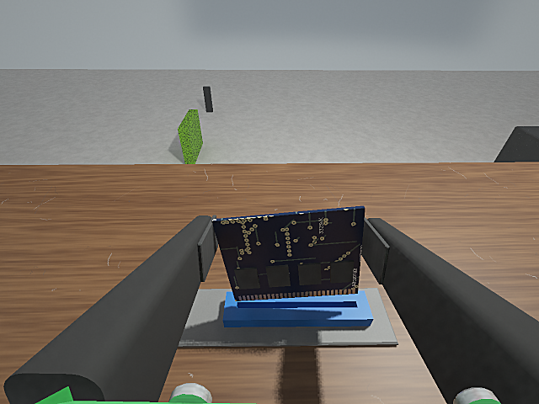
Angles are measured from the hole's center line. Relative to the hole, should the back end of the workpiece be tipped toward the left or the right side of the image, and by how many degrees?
Toward the right side, 8 degrees
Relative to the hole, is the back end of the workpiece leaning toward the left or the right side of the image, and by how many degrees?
Toward the left side, 8 degrees
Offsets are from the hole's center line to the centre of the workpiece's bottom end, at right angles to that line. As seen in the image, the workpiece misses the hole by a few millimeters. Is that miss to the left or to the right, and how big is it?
To the left, 1 mm
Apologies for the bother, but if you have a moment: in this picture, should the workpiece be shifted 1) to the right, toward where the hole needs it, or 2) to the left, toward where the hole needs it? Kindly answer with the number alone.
1
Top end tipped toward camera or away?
away
